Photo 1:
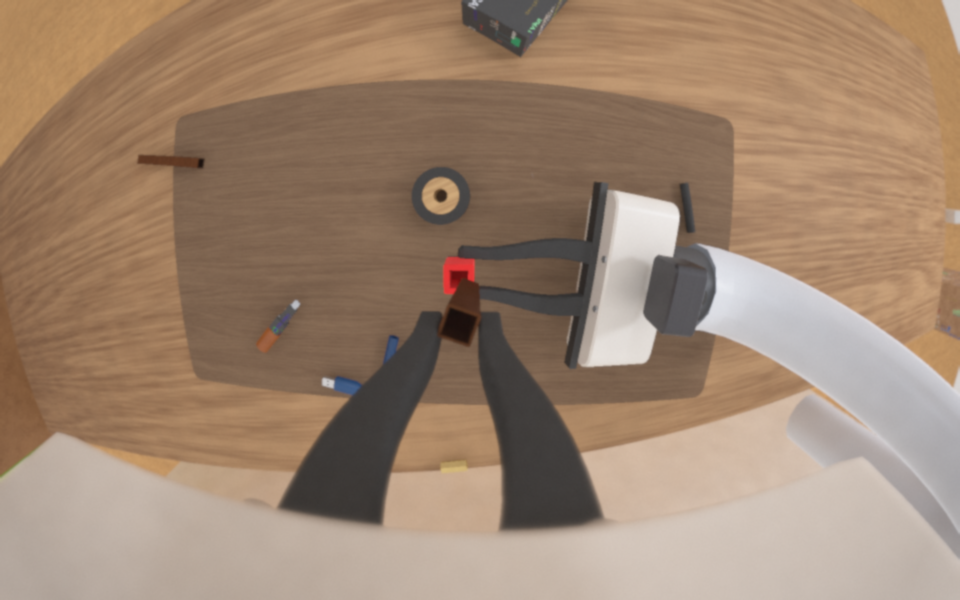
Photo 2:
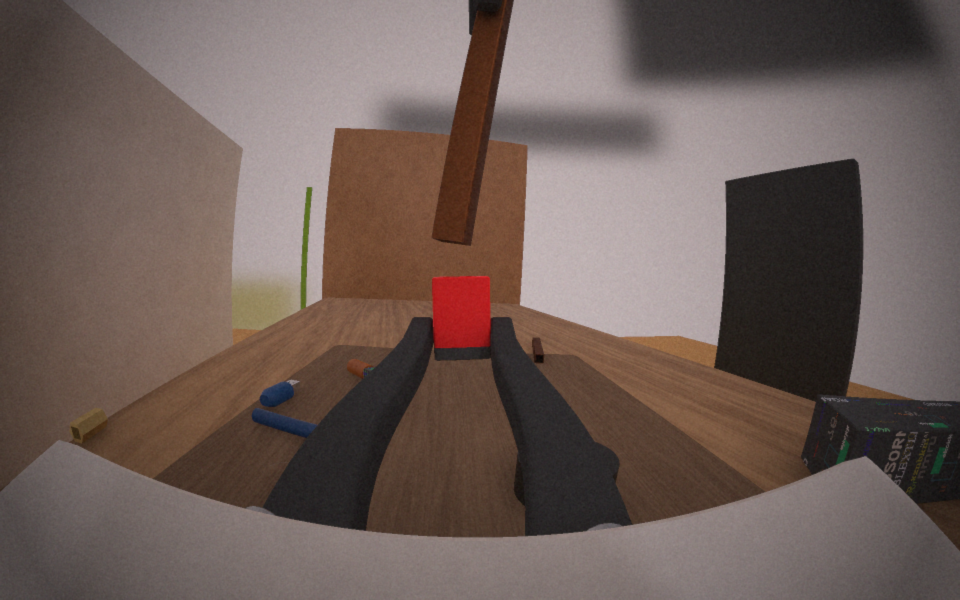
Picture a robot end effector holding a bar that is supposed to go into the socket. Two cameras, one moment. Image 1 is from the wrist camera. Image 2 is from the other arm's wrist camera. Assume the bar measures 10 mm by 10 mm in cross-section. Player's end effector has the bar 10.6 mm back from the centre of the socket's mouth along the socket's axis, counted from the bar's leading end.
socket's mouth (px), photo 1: x=458, y=279
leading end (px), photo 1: x=467, y=289
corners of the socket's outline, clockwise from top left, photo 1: x=449, y=270, x=468, y=270, x=468, y=288, x=449, y=288
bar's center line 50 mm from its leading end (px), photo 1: x=464, y=301
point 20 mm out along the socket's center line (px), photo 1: x=456, y=289
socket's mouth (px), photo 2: x=459, y=276
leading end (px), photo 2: x=451, y=242
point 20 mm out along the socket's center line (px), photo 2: x=458, y=214
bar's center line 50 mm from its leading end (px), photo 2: x=478, y=94
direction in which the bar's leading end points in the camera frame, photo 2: [-0.16, 0.98, 0.06]
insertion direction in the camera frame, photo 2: [0.02, 1.00, 0.08]
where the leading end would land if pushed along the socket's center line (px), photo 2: x=452, y=277
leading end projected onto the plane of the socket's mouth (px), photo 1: x=468, y=283
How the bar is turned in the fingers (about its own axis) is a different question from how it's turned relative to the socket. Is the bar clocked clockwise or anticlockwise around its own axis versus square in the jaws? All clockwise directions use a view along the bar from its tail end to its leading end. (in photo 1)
clockwise
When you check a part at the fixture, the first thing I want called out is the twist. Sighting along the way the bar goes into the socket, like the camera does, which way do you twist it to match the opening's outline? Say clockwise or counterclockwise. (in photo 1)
counterclockwise
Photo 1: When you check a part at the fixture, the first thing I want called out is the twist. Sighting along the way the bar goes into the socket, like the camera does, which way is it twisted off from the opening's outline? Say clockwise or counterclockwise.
clockwise
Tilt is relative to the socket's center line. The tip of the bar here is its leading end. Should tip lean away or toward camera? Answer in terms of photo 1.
toward
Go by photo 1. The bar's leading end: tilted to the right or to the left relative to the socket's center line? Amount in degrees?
right, 1 degree
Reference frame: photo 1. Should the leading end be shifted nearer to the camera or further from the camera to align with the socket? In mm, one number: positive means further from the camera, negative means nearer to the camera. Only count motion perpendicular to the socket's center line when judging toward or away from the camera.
-1.8
